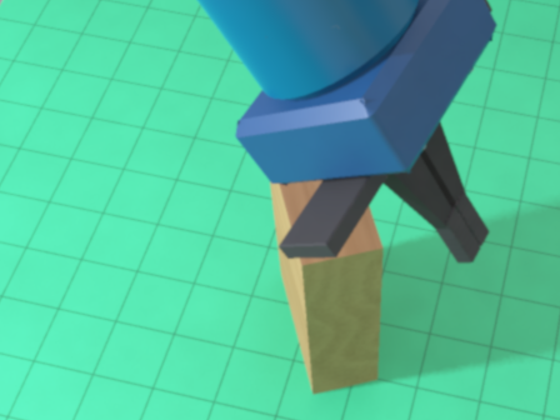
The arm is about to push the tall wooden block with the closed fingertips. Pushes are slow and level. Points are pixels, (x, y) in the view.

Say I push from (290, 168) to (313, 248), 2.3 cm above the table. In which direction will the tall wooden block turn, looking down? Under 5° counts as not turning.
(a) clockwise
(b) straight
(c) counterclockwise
b
